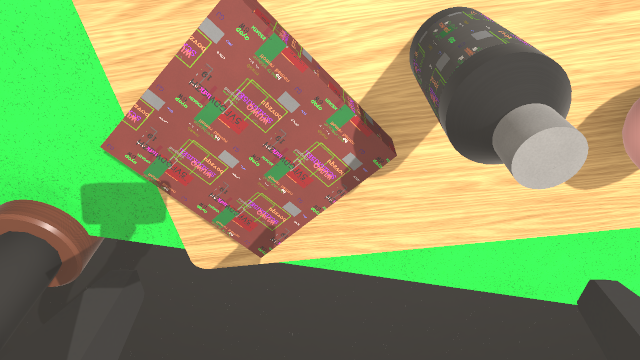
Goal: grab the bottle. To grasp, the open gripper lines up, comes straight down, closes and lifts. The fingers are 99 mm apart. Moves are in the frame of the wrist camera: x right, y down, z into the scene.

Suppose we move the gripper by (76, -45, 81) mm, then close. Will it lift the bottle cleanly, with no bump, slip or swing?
Yes

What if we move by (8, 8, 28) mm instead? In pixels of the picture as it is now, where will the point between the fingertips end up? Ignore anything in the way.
(379, 286)

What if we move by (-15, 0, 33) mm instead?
(302, 257)
